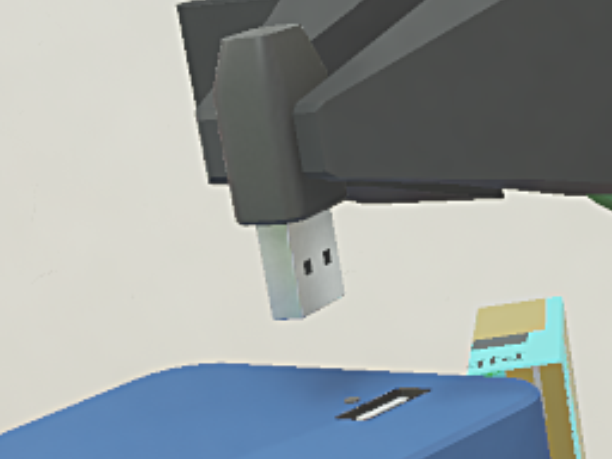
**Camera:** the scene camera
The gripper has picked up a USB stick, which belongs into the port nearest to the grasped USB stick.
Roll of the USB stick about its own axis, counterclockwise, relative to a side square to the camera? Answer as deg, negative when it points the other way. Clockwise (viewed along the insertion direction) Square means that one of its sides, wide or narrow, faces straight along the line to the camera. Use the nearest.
-29.5

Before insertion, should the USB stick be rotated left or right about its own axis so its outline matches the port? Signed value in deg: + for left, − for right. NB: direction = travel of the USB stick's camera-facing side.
15.2

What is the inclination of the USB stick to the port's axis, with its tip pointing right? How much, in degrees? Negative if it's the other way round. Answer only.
-0.8

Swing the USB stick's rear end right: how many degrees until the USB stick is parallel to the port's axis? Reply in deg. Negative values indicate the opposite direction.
-0.8

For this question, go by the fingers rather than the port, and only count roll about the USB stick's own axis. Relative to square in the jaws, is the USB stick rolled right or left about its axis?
Right

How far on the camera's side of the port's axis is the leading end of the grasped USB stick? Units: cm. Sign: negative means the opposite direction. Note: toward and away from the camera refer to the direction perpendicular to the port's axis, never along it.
-0.3

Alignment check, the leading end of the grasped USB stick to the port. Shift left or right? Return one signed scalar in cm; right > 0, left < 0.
0.7

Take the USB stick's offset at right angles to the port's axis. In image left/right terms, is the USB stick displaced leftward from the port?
Yes
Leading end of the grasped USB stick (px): (309, 308)
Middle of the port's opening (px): (383, 403)
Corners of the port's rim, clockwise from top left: (335, 417), (400, 388), (430, 389), (366, 420)
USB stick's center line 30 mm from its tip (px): (267, 63)
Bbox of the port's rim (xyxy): [335, 388, 430, 420]
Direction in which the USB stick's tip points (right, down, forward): [0.14, 0.91, 0.39]
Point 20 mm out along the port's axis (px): (355, 247)
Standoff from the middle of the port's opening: 1.3 cm
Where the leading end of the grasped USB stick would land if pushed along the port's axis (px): (328, 407)
